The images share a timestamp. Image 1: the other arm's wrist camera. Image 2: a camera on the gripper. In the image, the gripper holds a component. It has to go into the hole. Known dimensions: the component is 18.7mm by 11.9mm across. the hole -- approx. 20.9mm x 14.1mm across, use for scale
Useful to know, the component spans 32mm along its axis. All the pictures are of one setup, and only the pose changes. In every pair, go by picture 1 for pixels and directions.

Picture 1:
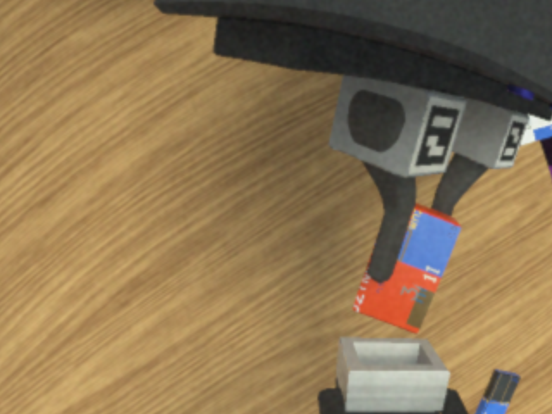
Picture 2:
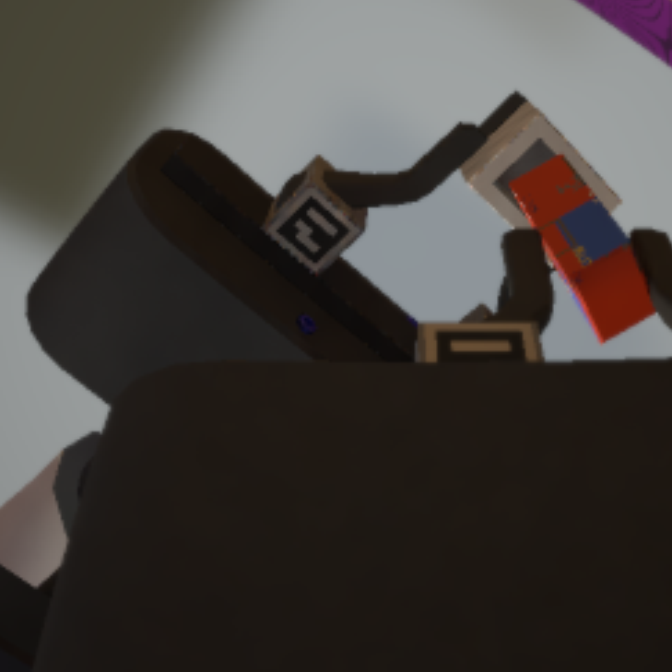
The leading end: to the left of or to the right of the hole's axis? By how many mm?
3.2 mm left

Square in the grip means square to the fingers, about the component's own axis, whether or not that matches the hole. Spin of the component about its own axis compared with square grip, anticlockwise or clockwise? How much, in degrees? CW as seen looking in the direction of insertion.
29° anticlockwise

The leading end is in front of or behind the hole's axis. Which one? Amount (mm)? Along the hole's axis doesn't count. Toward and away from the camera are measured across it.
0.9 mm in front

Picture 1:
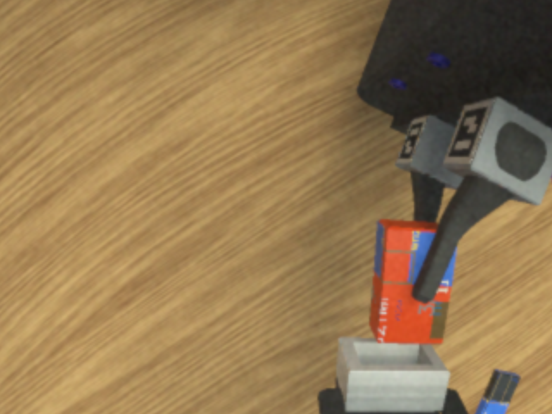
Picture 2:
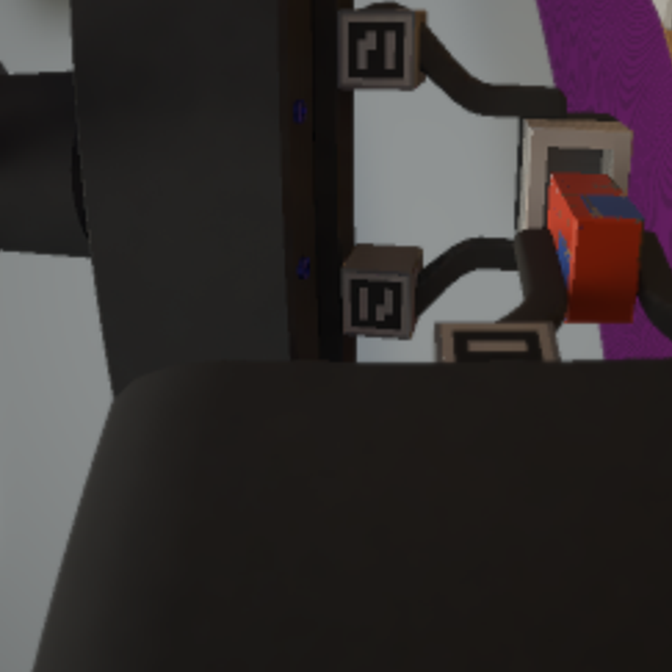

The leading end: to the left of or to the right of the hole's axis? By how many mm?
2.9 mm right

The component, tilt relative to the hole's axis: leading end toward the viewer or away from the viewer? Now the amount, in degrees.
0°

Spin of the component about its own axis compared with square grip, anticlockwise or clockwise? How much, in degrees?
0°

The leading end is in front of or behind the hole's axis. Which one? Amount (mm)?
0.3 mm in front

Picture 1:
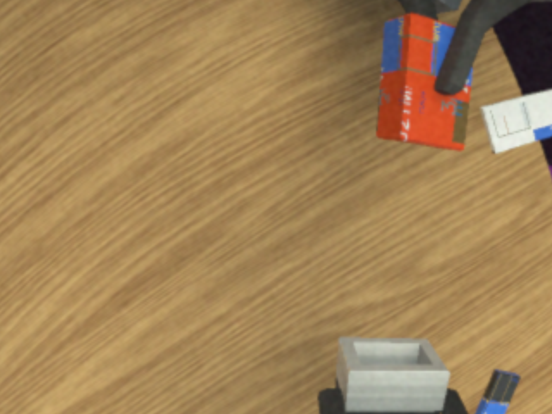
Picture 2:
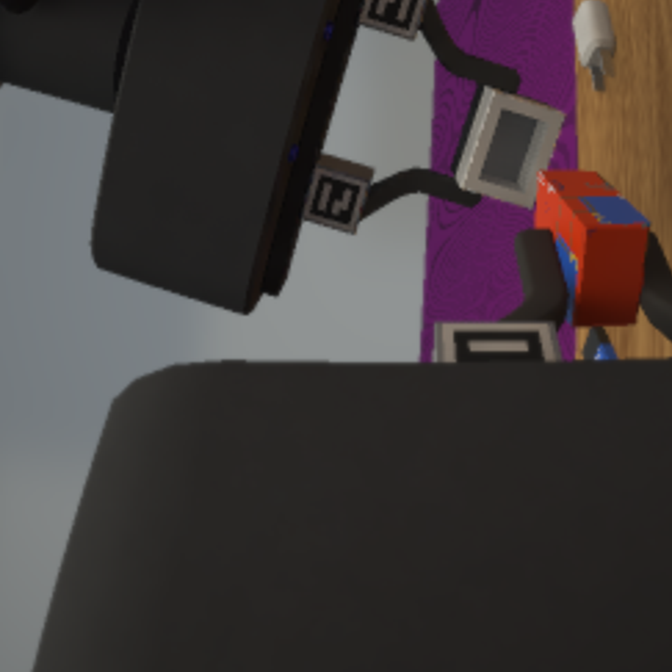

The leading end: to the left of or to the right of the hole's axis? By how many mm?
2.0 mm right

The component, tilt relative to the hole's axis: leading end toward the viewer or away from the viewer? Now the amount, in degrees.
2° toward

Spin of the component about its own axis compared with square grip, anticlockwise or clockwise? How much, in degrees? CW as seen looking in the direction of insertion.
0°

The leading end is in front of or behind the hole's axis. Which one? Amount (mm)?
1.2 mm in front
